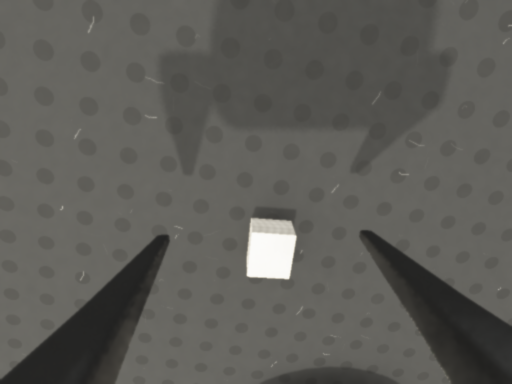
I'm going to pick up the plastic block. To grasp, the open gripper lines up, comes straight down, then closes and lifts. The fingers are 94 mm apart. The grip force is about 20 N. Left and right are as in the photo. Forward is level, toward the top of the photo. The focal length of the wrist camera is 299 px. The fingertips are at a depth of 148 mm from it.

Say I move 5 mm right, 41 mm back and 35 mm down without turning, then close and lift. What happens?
It's held firmly, and lifts cleanly.

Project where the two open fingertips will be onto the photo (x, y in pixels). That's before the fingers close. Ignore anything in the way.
[196, 266] and [339, 262]

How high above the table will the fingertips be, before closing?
10 mm
